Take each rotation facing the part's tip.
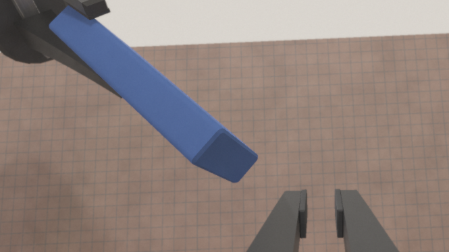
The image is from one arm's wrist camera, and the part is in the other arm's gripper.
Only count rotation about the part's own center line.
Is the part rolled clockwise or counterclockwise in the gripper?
counterclockwise
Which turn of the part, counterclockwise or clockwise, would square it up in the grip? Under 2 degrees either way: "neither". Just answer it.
clockwise
